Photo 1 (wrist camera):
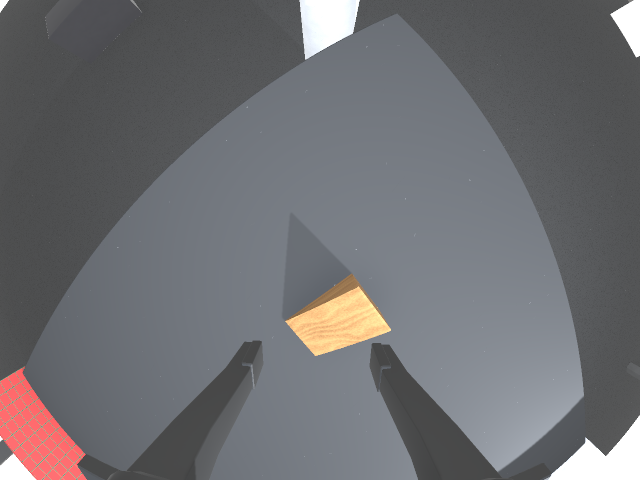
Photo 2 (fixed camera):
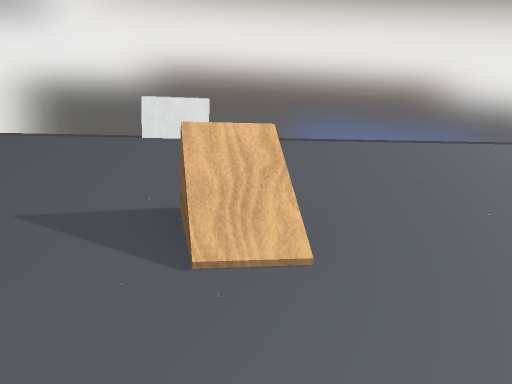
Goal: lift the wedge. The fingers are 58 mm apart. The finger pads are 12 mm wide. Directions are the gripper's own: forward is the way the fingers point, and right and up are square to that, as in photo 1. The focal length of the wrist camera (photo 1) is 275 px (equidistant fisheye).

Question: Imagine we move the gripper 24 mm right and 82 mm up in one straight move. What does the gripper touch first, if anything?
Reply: Nothing
